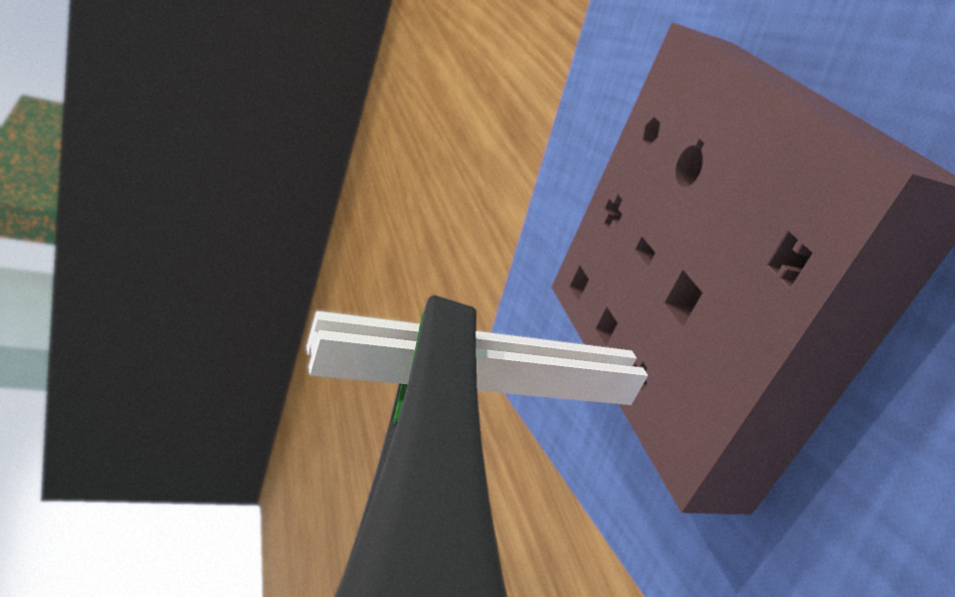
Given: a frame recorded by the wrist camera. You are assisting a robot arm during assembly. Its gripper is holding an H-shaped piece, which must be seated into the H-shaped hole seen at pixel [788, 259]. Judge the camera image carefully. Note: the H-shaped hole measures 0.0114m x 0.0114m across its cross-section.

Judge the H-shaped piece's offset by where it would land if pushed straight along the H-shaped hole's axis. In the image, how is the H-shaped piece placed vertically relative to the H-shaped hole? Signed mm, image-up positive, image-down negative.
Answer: -38.2 mm

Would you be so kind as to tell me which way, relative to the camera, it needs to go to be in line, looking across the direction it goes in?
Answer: Toward the camera

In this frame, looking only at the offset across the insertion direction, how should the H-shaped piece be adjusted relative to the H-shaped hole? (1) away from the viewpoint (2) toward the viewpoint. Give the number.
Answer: 2

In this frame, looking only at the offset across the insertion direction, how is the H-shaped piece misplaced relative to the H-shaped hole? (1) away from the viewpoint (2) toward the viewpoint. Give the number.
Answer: 1
